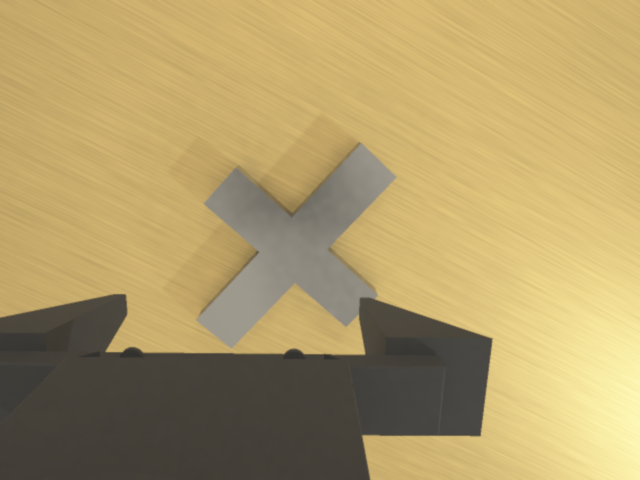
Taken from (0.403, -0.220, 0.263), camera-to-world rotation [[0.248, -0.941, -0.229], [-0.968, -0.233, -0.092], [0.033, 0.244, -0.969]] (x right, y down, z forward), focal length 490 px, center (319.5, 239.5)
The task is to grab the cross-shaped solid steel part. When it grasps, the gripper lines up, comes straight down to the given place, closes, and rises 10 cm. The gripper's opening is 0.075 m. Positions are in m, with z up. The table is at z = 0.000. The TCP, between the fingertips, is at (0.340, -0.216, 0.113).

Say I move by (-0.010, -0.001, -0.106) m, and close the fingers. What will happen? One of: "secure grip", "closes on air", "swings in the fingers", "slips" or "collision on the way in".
collision on the way in

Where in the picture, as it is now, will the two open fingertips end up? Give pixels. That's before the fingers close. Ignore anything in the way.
(194, 247) and (334, 250)

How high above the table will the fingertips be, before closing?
0.007 m
